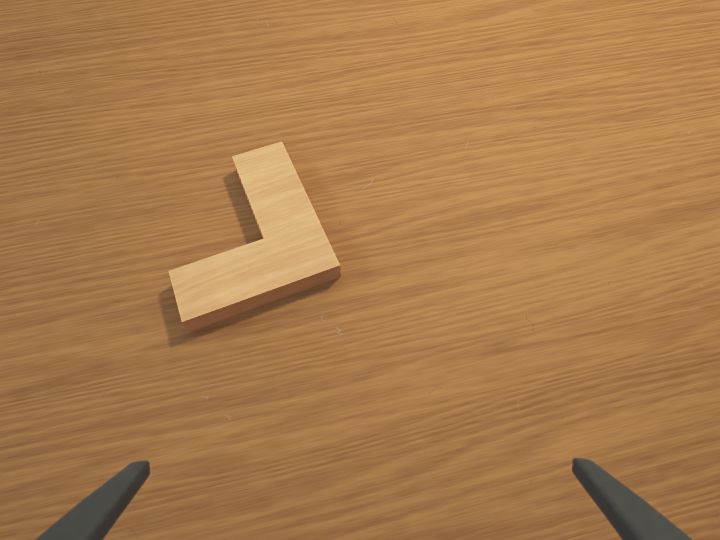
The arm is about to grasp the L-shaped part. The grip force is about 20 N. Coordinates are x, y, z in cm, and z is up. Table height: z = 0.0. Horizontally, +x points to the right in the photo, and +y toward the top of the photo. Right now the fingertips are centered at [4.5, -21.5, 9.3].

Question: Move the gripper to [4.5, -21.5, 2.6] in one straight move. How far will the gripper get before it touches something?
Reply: All the way

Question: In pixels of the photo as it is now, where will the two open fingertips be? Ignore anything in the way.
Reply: [221, 500] and [501, 498]
